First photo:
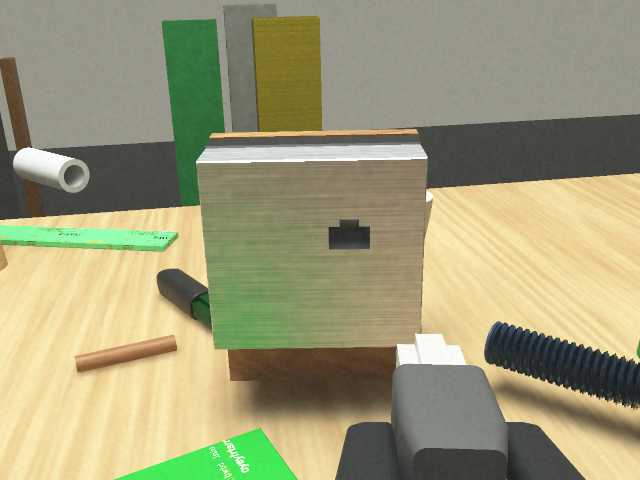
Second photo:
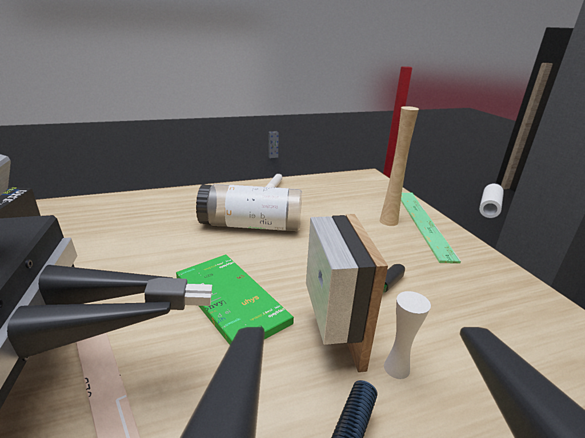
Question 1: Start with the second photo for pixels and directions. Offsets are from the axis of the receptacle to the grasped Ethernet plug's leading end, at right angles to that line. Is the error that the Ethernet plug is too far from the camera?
No
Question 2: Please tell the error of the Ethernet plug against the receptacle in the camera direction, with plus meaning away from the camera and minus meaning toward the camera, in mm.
-11.5 mm
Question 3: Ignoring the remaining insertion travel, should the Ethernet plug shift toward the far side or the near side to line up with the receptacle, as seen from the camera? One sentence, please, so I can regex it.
It should shift toward the far side.
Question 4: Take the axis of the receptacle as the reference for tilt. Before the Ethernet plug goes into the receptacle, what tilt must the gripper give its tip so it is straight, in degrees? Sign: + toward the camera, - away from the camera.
+2°
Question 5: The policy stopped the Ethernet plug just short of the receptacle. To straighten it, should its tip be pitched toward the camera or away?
Its tip should be pitched toward the camera.
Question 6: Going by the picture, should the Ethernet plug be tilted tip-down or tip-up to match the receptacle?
tip-up
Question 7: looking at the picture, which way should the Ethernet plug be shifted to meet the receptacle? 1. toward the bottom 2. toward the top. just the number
2
